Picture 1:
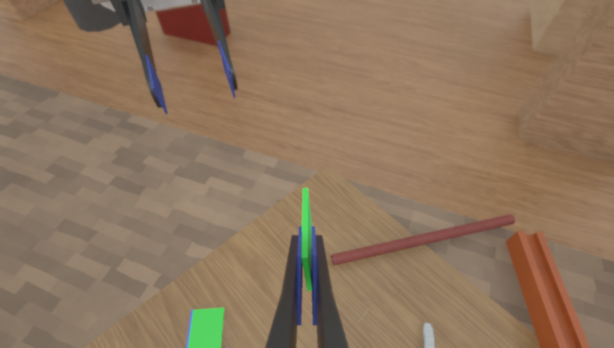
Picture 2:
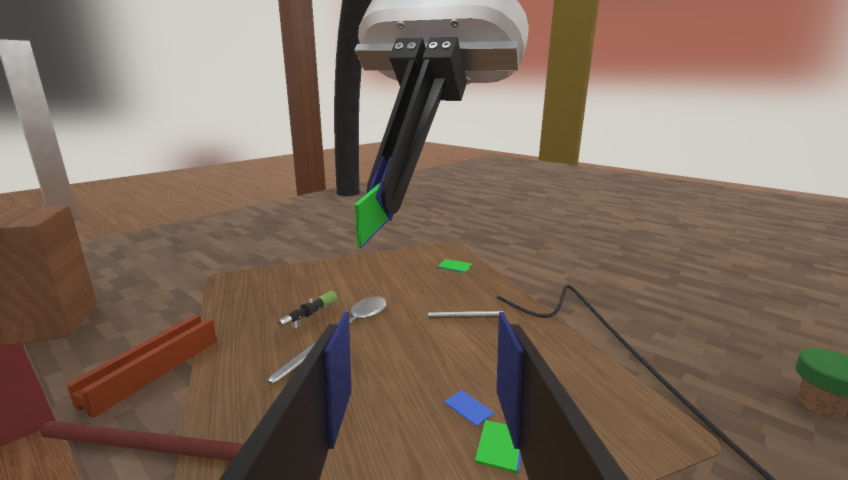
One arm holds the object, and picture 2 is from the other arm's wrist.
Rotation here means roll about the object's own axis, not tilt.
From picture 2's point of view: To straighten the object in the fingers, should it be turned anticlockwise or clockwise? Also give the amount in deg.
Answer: anticlockwise, 4°
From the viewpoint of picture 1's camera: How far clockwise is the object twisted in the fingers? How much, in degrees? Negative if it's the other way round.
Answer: -4
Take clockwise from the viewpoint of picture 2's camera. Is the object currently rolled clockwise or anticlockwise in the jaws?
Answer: clockwise
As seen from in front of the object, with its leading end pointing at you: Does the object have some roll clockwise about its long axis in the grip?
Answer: yes
